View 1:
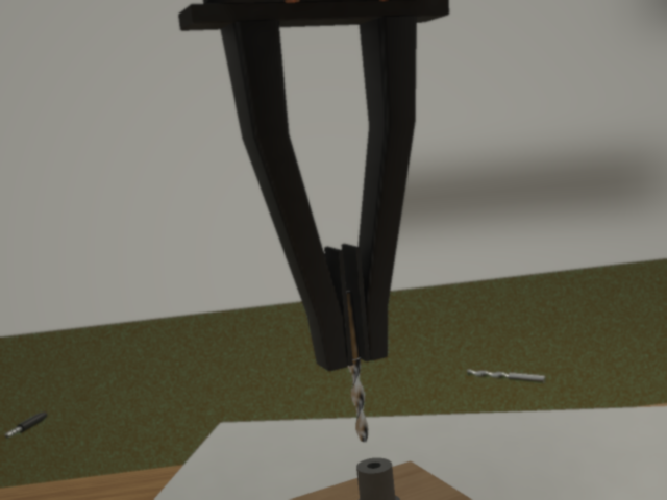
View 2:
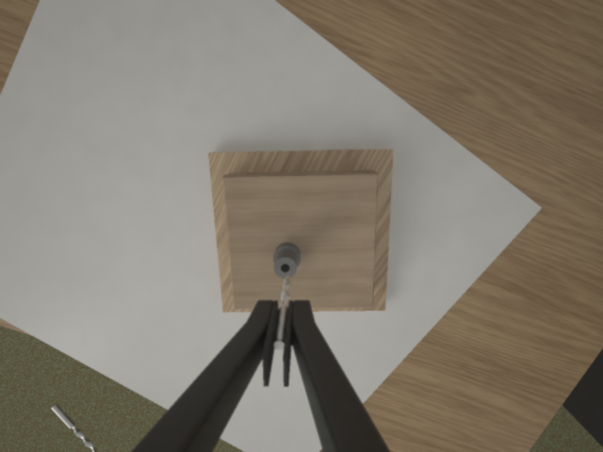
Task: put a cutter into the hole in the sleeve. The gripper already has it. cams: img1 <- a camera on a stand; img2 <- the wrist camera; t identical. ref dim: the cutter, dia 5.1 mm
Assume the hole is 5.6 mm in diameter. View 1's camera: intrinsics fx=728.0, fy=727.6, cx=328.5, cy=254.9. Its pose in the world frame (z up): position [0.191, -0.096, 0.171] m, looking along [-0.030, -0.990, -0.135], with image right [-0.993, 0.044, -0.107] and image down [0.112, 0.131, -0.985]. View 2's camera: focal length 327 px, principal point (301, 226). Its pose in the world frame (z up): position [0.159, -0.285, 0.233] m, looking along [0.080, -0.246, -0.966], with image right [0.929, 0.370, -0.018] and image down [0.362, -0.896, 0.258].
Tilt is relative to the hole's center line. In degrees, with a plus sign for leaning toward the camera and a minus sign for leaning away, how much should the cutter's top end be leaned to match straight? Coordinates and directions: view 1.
+3°

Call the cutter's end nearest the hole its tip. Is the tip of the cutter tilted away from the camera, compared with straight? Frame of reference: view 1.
No

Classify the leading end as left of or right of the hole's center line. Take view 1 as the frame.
left

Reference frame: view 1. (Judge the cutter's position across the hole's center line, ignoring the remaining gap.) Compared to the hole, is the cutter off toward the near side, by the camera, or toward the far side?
Toward the far side, 1.4 mm.

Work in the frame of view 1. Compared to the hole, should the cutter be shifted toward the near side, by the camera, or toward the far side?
Toward the near side, 1.4 mm.

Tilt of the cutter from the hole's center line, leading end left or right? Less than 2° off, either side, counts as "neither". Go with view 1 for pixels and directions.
neither
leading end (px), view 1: (363, 440)
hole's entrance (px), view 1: (374, 465)
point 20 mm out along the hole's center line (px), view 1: (368, 415)
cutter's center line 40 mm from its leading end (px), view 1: (350, 337)
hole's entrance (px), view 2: (285, 268)
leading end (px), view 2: (288, 279)
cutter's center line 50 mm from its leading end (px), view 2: (280, 333)
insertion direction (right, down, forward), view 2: [0.02, -0.26, 0.97]
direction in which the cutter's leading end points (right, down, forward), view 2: [0.02, -0.30, 0.95]
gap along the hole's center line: 9.8 mm
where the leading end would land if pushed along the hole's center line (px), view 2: (289, 272)
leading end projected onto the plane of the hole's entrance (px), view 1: (365, 464)
